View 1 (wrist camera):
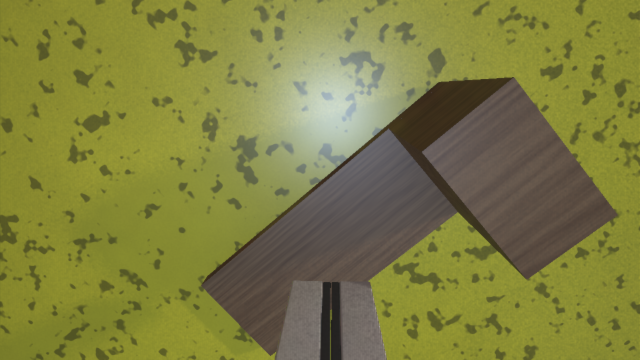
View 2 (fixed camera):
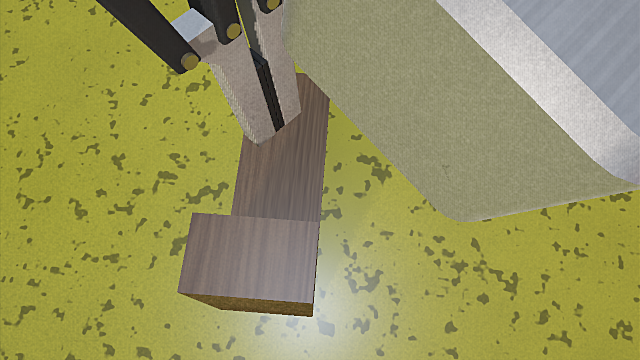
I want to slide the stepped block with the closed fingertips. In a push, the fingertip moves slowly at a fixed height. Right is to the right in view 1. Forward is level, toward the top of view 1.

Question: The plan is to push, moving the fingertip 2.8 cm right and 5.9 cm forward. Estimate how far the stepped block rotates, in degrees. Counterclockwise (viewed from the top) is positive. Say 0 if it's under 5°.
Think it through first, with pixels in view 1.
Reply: The push goes from [331, 294] to [435, 98].
In view 1, it goes mostly up.
The center of mass is at [414, 194]. Projected to the push's height, it's at [428, 212].
The push's line passes left of the center of mass.
Pushing up, left of the center of mass, turns it clockwise.
Answer: -14
